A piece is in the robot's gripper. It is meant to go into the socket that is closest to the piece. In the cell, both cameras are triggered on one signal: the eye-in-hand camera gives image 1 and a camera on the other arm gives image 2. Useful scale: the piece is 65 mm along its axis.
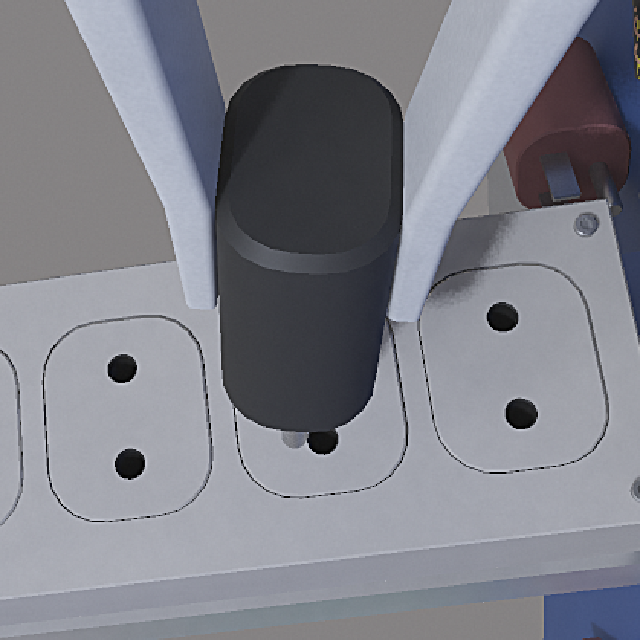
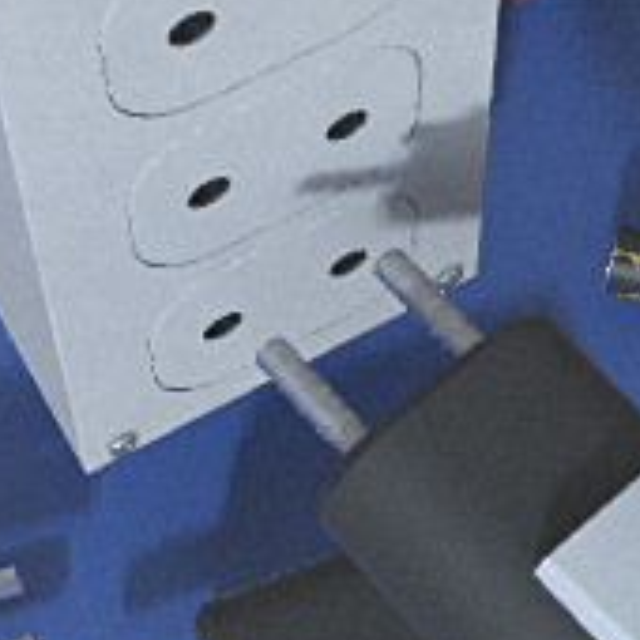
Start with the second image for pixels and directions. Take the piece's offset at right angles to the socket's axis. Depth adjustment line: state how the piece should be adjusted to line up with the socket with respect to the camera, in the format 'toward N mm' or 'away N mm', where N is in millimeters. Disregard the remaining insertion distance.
away 3.8 mm

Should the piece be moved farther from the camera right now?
Yes

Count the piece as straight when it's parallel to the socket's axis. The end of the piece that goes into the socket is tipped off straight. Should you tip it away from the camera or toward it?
away

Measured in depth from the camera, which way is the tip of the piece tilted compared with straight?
Toward the camera

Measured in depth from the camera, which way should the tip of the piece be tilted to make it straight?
Away from the camera

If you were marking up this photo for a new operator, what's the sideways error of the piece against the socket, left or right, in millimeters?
Left, 4.2 mm

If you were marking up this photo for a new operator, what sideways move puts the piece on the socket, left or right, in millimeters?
Right, 4.2 mm

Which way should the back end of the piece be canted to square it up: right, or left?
It should be canted left.

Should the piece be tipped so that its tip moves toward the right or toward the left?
Its tip should move toward the right.

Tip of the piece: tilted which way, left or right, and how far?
11° to the left
